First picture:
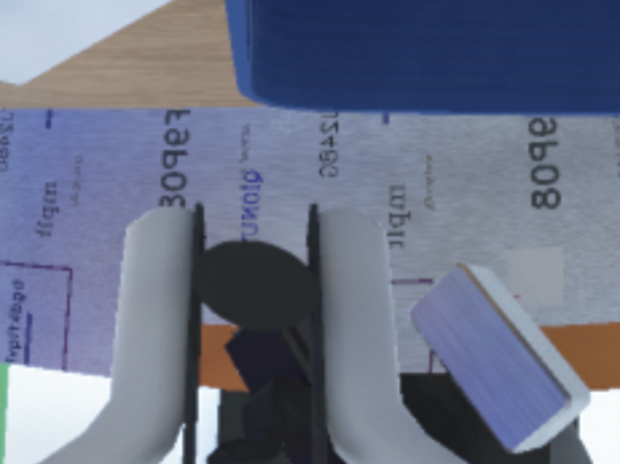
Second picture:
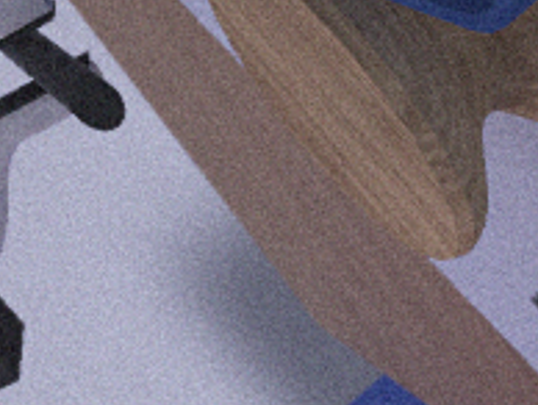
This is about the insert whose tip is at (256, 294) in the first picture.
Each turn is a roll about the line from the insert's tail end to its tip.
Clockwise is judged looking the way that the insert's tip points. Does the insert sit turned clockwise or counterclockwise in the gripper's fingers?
clockwise
